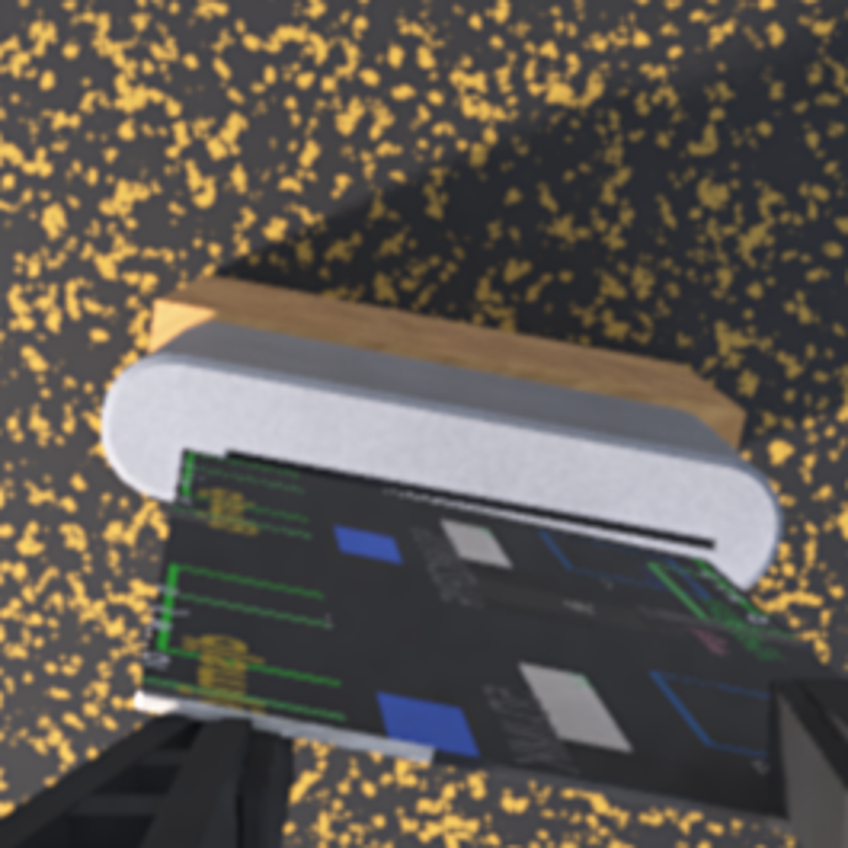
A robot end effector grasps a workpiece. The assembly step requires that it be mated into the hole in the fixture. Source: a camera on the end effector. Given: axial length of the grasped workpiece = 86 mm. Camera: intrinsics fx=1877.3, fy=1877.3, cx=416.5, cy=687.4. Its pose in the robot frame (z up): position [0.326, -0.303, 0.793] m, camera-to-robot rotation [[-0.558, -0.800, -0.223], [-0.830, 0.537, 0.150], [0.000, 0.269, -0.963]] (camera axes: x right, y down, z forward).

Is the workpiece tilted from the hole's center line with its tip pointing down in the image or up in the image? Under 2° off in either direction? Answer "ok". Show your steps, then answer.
Tip at (449, 508)
50 mm back along its center line: (522, 632)
If it were straight, that would be at (460, 627)
The difference has a component of 5.3 px down in the image
At about 13.1 px/mm, that's 5.3 / 13.1 = 0.4 mm
Its back end leans asin(0.4 / 50) = 0° that way
Answer: ok

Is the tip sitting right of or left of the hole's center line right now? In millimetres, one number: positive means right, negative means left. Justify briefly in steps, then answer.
Tip at (449, 508), hole at (471, 500)
Gap along the axis ≈ 16.9 mm
Pushed straight in, it lands at (446, 480)
Its miss has a component of 25.3 px left
Scale that way ≈ 9.21 px/mm
Offset = 25.3 / 9.21 = 2.7 mm
Answer: -2.7

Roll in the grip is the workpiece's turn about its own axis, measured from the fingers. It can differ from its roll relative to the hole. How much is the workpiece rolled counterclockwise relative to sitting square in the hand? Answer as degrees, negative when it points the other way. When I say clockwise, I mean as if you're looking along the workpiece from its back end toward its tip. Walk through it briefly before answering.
Across its tip, its midline runs from (195, 454) to (692, 560)
Square in the fingers, that would run from (190, 512) to (701, 504)
So it's rolled about 13° clockwise
Answer: -13

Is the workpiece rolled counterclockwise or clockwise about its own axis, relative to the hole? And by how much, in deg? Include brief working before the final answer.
Across its tip, its midline runs from (195, 454) to (692, 560)
Matched to the hole, that would run from (193, 465) to (695, 550)
So it's rolled about 2° clockwise
Answer: clockwise, 2°

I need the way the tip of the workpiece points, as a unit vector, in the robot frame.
[0.06, 0.07, -1.00]

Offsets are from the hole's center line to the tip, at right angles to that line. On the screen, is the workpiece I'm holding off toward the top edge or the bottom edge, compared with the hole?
top

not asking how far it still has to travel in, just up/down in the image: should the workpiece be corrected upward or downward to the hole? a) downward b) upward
a

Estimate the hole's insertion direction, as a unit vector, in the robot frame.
[0.00, 0.00, -1.00]

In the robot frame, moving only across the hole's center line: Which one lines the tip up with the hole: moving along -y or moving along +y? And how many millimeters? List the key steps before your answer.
Move right ≈ 2.7 mm, along [-0.56, -0.83, 0.00]
Move down in the image ≈ 2.1 mm, along [-0.83, 0.56, 0.00]
y: 2.7 × -0.83 + 2.1 × 0.56 = -1.1 mm
Answer: -y, 1.1 mm

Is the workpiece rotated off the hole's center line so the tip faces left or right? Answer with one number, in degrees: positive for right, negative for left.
-5
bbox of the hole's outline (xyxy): [233, 450, 708, 549]
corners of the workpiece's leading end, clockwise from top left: (196, 450), (694, 555), (691, 564), (194, 459)
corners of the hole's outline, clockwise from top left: (234, 450), (708, 538), (705, 549), (233, 461)
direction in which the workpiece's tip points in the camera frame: [-0.09, -0.28, 0.96]
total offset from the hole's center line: 3.5 mm
